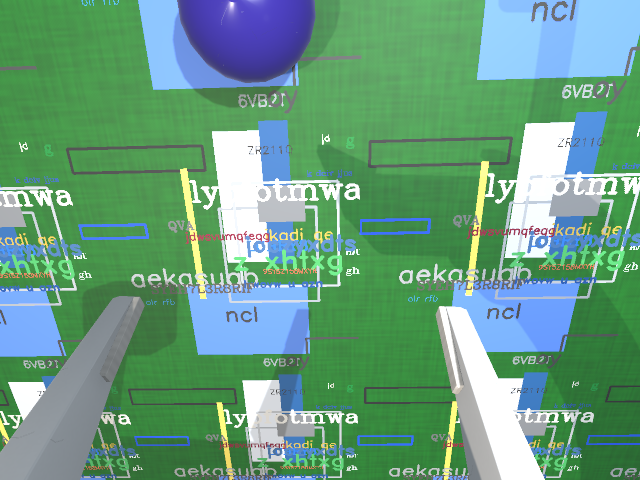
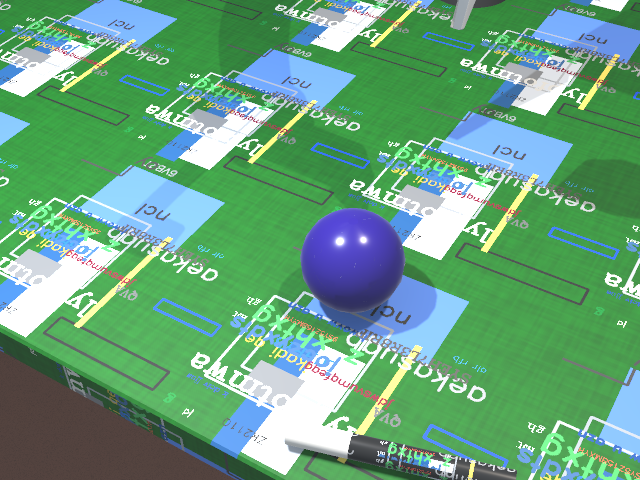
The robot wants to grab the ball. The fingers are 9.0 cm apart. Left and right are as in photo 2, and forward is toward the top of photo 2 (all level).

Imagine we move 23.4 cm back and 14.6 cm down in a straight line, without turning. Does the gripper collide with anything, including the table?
No.
